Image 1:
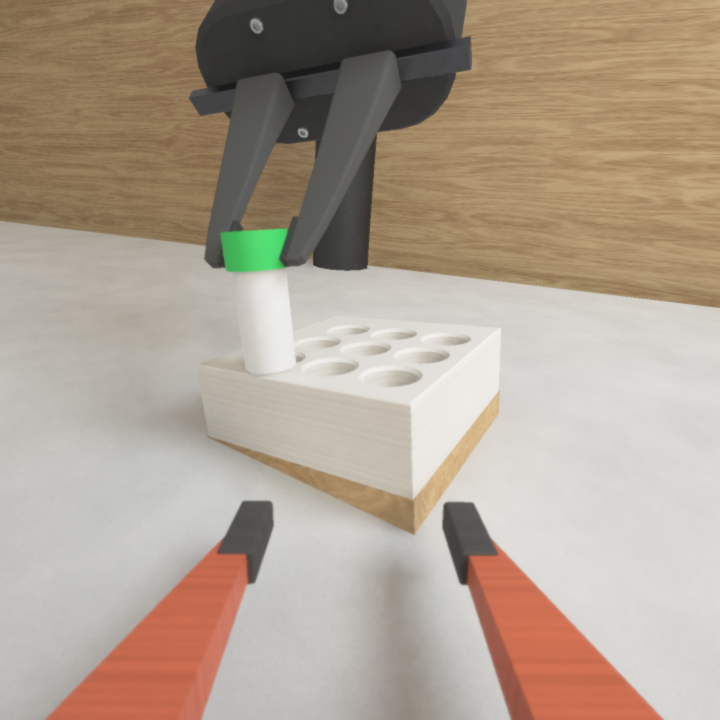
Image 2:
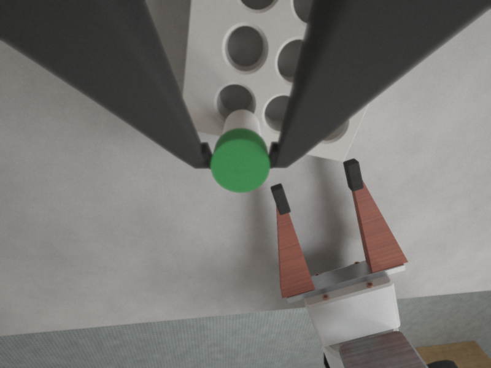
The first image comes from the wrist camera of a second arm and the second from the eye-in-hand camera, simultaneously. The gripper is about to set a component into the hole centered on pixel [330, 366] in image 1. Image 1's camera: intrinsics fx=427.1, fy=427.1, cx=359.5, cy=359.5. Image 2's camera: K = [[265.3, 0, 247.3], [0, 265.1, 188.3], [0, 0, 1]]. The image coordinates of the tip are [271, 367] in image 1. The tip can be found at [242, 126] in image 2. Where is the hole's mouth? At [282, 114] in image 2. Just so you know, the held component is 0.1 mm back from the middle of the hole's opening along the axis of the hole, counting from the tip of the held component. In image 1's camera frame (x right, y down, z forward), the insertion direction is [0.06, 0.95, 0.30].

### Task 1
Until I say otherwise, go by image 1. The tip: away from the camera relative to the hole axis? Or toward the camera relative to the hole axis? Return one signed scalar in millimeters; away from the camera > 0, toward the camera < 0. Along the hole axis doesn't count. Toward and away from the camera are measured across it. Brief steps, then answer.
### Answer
Image 1: tip at [271, 367], hole at [330, 366]
Image 2: tip at [242, 126], hole at [282, 114]
Let g be the gap along the axis, d the offset away from image 1's camera, and s the offset to the right in image 1
s ≈ -20.3 mm
In image 1 it looks 1.1 mm out along the axis: 0.95 g + 0.31 d + 0.02 s = 1.1
In image 2 it looks -3.5 mm out along the axis: 0.29 g - 0.96 d - 0.04 s = -3.5
Solving: g = 0.1 mm, d = 4.5 mm
Final answer: 4.5

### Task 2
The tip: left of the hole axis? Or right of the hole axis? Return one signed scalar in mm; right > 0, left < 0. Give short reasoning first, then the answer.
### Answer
Tip at [271, 367], hole at [330, 366]
Gap along the axis ≈ 0.1 mm
Pushed straight in, it lands at [271, 368]
Its miss has a component of 58.6 px left
Scale that way ≈ 2.89 px/mm
Offset = 58.6 / 2.89 = 20.3 mm
Final answer: -20.3
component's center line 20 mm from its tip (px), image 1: [264, 311]
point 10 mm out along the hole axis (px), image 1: [327, 338]
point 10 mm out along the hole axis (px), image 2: [285, 120]
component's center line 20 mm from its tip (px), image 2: [241, 140]
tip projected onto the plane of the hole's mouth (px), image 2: [242, 126]
